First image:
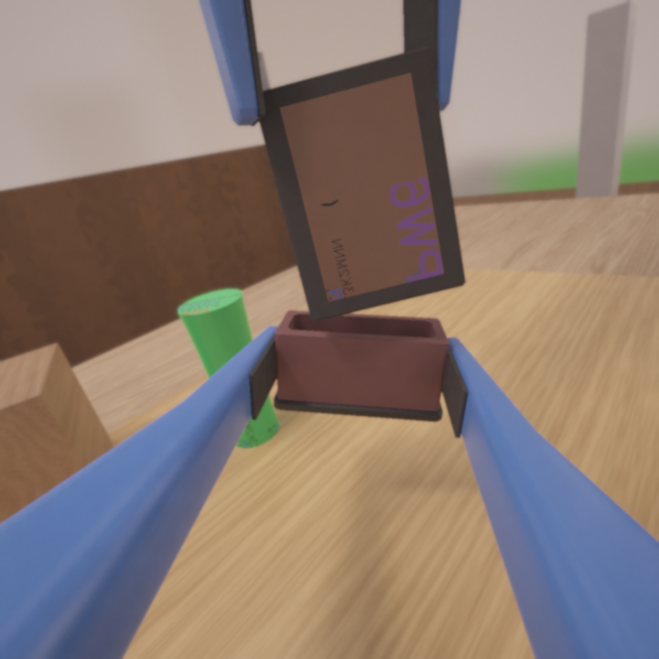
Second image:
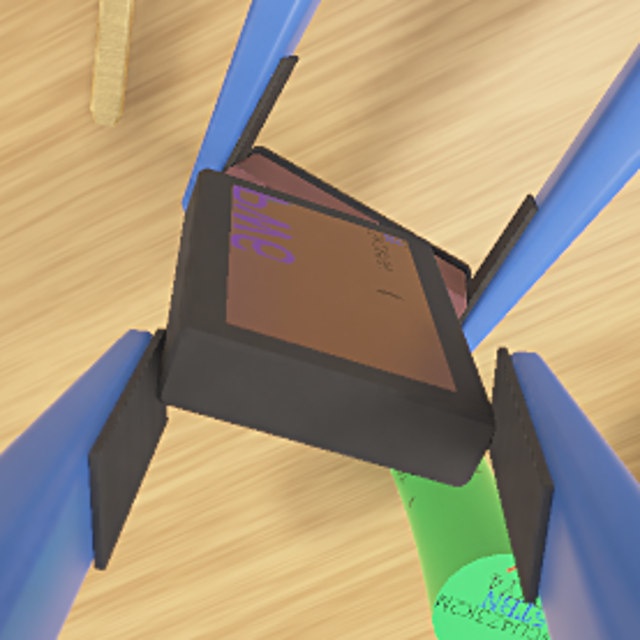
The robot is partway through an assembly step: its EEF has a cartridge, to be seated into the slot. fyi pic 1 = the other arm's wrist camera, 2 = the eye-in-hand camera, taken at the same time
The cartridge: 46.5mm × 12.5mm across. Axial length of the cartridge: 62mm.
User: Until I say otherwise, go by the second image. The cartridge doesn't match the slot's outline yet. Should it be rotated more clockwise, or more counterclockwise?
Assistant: It should be rotated more clockwise.
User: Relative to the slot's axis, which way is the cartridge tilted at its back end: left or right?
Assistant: right
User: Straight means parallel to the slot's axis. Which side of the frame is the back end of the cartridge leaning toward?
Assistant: Right
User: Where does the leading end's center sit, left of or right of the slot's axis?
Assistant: left
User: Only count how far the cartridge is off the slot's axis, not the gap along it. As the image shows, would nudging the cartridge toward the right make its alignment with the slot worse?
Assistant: No
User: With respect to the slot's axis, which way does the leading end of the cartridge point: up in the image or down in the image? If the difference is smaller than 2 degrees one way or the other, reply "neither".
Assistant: up
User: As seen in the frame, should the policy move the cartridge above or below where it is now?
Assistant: Below
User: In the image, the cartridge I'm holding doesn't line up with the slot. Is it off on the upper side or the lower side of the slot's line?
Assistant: upper
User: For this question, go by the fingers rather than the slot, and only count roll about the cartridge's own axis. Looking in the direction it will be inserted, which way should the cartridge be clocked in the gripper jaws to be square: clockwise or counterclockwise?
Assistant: Counterclockwise
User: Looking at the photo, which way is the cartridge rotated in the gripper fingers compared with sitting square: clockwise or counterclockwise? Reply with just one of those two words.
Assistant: clockwise
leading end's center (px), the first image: (385, 300)
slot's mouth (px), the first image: (361, 324)
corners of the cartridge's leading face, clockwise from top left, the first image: (314, 314), (452, 280), (464, 285), (314, 322)
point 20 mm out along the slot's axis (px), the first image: (364, 267)
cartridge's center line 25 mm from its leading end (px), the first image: (368, 217)
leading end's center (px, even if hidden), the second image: (307, 232)
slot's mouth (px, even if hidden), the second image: (323, 278)
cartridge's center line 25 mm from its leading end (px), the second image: (315, 291)
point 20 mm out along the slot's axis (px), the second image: (310, 301)
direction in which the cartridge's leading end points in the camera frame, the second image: [0.00, -0.50, 0.87]
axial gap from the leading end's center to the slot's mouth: 12.4 mm
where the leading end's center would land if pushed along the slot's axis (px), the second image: (316, 221)
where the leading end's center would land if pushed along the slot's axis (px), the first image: (382, 337)
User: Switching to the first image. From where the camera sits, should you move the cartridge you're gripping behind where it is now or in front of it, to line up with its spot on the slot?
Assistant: Behind
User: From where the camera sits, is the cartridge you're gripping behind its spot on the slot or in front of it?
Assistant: In front
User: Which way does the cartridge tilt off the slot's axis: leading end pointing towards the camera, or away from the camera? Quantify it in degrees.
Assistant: 6 degrees towards
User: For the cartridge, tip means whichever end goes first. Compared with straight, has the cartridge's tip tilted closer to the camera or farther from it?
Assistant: Closer to the camera.
